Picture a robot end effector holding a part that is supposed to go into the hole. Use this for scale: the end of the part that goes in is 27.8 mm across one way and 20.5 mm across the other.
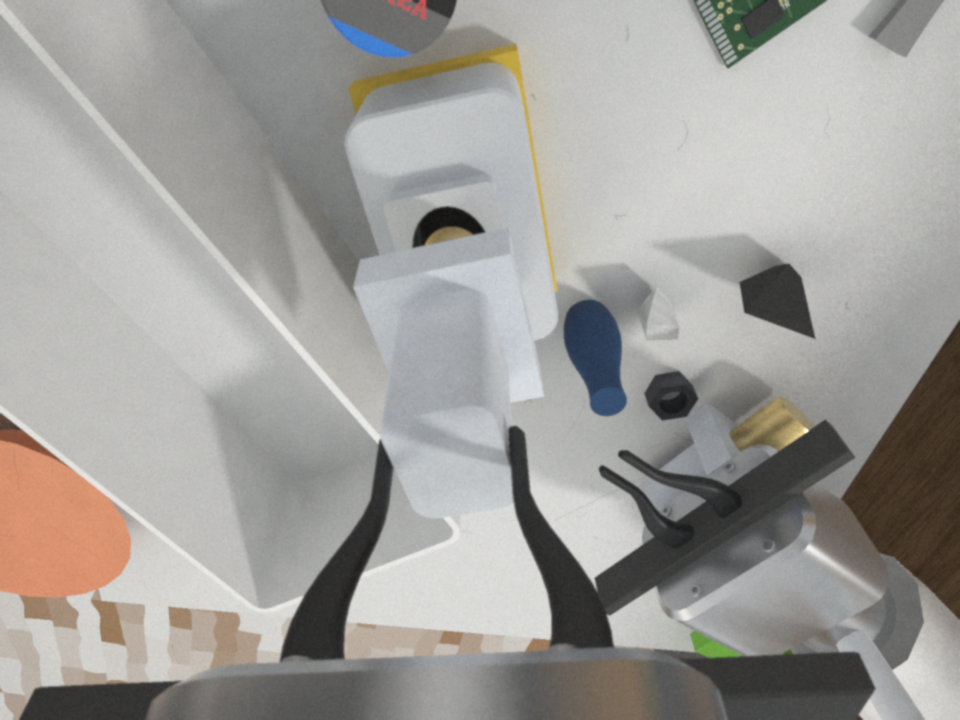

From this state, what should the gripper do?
Tilt the part's tail end 3.6° nearer to the camera, pivoting on its tip. Shift the part 0.002 m to the left. Then push it straight in.

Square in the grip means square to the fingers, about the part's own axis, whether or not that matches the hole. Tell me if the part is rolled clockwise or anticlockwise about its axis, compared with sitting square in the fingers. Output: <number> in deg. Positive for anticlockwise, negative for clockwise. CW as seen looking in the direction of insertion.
9.6

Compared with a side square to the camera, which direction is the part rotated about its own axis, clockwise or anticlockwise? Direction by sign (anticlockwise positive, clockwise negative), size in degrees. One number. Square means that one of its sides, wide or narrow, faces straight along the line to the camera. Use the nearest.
15.6

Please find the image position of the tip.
(457, 265)

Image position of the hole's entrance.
(452, 254)

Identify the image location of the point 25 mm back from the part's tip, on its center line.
(455, 312)

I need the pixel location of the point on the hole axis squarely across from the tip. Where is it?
(451, 265)

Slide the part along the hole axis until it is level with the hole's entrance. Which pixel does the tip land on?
(457, 254)
